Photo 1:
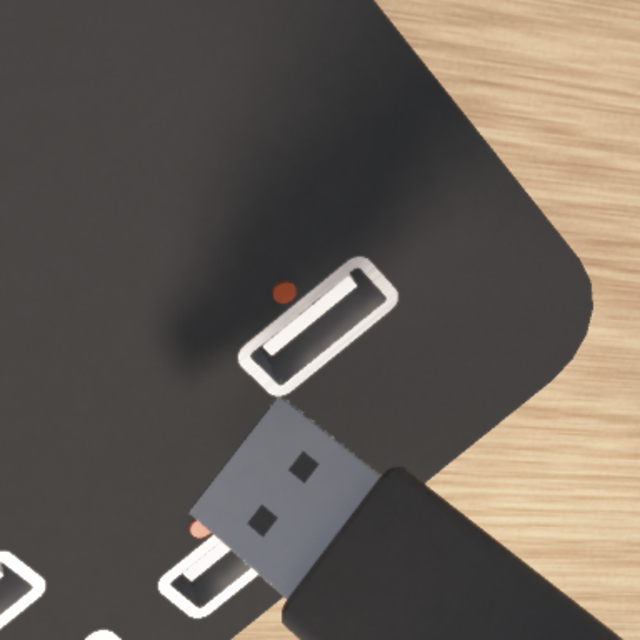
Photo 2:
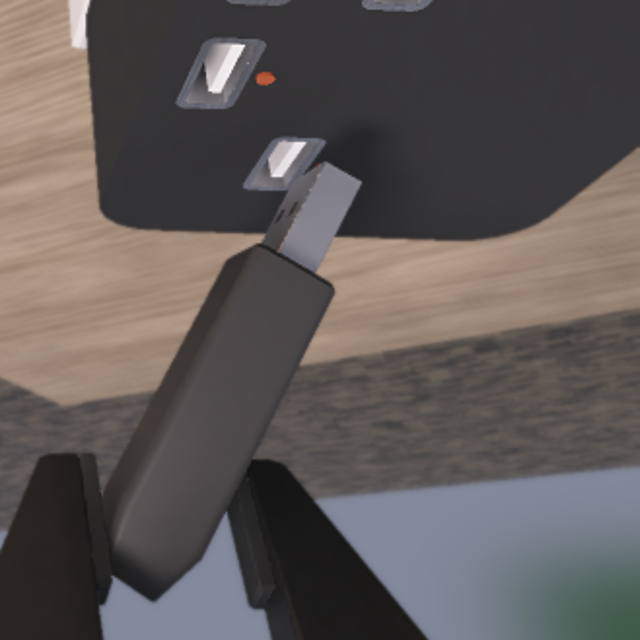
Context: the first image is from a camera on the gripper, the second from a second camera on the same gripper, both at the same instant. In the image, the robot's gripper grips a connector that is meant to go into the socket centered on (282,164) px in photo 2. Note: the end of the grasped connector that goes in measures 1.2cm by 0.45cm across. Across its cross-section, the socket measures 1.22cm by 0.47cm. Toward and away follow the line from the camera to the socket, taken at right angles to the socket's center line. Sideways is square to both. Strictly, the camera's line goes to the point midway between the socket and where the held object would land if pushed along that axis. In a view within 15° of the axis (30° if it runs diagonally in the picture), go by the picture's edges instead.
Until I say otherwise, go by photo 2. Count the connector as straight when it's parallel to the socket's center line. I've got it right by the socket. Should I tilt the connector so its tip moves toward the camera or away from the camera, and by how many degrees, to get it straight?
Tip away from the camera, 3°
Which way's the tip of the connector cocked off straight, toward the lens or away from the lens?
Toward
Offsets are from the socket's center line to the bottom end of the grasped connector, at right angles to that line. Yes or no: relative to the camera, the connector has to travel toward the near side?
No
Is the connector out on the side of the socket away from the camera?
No
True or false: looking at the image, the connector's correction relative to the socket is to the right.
False
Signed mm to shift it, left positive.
4.6 mm
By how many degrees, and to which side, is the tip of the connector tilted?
35° to the right
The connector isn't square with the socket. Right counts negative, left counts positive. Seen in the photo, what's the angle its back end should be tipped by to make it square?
-35°
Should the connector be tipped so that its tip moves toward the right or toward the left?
Its tip should move toward the left.
